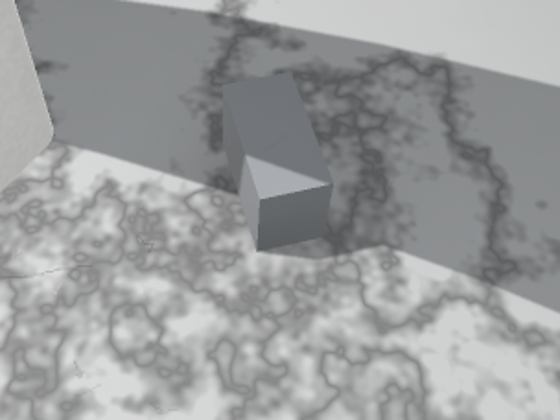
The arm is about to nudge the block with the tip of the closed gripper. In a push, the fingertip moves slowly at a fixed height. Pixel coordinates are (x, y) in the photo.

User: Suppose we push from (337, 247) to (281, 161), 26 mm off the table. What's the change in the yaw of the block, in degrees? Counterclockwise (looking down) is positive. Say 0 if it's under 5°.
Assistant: 0
